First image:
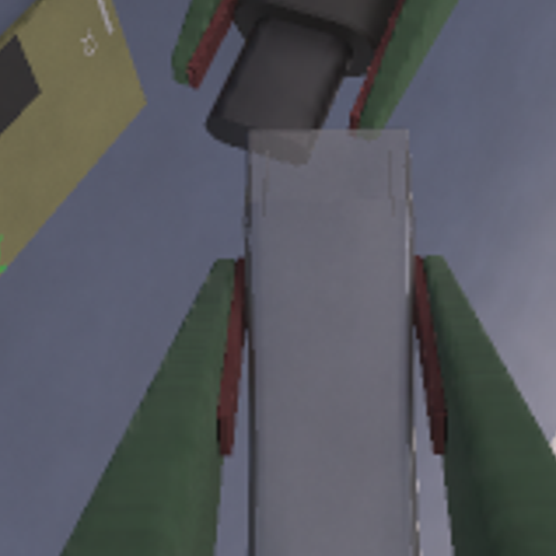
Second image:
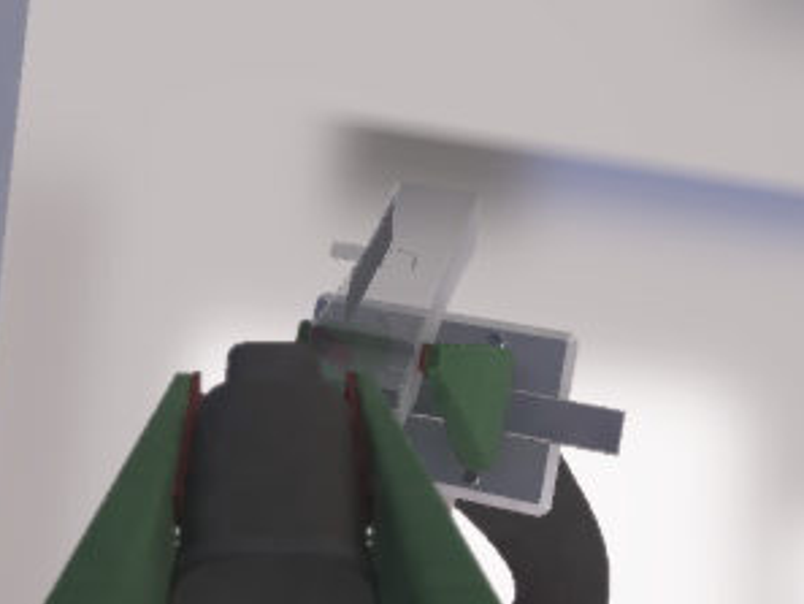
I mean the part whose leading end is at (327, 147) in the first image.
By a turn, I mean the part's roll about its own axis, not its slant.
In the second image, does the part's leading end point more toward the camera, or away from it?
Toward
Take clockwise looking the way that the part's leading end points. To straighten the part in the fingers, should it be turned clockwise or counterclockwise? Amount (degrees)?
0 deg
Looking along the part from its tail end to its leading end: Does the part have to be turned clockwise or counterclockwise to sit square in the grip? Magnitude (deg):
0 deg
